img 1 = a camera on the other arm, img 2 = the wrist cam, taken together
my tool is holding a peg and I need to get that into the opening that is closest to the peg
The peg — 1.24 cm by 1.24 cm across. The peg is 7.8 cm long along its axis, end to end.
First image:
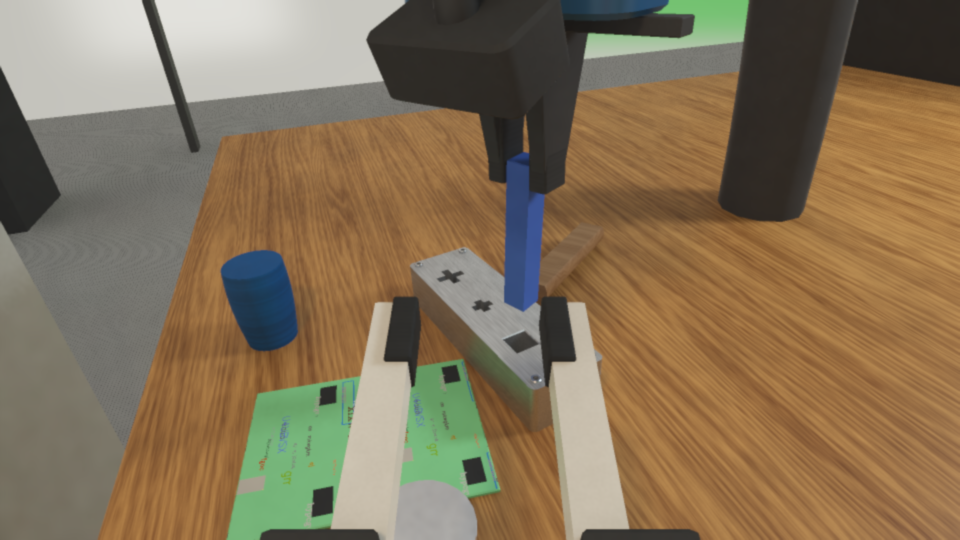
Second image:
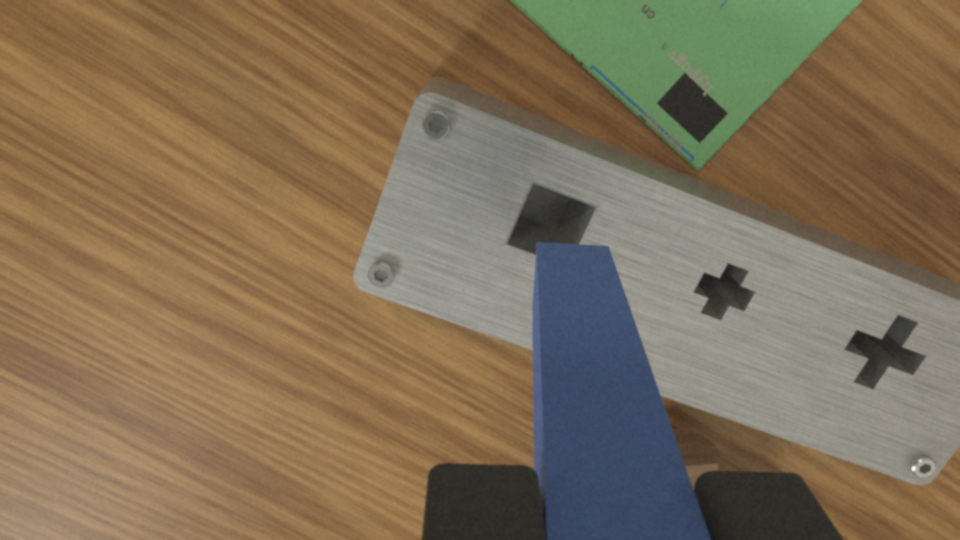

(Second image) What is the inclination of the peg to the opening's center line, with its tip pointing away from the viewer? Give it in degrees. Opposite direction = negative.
3
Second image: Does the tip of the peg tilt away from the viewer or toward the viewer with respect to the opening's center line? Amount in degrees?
3 degrees away
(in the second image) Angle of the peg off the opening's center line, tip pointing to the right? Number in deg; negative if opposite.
3
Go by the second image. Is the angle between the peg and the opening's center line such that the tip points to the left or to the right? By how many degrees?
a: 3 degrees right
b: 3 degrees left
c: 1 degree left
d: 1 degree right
a
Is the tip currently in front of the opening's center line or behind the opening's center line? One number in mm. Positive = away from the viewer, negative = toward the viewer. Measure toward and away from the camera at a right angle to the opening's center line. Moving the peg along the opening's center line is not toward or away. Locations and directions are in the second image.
1.8
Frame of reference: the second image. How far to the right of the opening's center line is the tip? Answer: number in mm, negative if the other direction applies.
0.3
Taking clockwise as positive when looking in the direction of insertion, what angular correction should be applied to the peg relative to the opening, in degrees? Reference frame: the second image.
19°
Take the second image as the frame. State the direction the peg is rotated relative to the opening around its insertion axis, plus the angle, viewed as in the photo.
counterclockwise, 19°
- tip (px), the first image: (520, 302)
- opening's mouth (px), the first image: (520, 341)
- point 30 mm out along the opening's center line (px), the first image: (520, 294)
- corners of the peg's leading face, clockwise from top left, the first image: (505, 303), (518, 292), (536, 301), (523, 312)
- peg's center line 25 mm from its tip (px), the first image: (522, 261)
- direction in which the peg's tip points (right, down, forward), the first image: [0.01, 0.83, 0.56]
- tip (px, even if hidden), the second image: (569, 276)
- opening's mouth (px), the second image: (551, 226)
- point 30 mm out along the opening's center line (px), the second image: (569, 281)
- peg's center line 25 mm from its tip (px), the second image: (578, 336)
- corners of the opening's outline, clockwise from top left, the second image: (533, 183), (596, 208), (568, 268), (507, 245)
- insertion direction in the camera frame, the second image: [0.00, -0.36, 0.93]
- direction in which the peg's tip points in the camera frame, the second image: [0.06, -0.33, 0.94]
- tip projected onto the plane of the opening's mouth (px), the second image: (555, 234)
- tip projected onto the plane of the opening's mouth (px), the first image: (521, 339)
